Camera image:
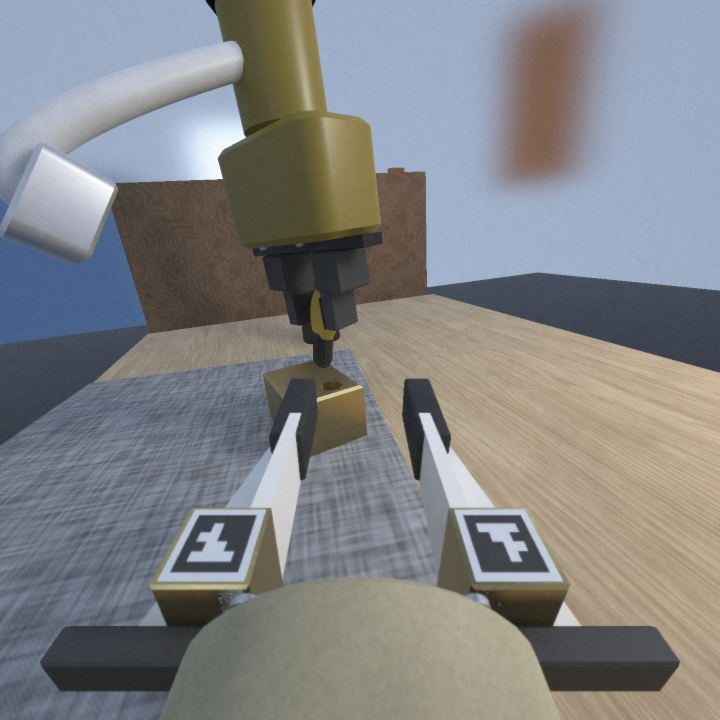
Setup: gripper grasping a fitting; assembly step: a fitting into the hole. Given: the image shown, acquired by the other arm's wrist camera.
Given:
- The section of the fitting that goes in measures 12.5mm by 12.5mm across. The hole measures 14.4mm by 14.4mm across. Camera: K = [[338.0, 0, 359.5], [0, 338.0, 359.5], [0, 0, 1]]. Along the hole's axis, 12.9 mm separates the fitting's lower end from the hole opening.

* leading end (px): [322, 365]
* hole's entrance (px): [331, 385]
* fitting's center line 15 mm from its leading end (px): [323, 344]
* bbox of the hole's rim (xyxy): [320, 381, 342, 390]
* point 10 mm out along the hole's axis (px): [329, 372]
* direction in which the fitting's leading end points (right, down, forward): [-0.06, 0.93, 0.35]
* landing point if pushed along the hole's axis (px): [325, 382]
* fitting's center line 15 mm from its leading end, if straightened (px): [320, 344]
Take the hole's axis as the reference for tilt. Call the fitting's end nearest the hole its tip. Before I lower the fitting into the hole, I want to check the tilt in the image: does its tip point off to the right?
No
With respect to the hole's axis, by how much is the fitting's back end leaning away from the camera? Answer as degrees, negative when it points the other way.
-1
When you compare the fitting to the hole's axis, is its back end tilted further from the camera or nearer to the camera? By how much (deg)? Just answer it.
nearer, 1°
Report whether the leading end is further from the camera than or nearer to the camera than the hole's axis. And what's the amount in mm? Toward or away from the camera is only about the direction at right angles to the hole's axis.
further, 6.5 mm
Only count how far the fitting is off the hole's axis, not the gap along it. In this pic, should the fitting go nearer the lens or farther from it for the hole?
Nearer
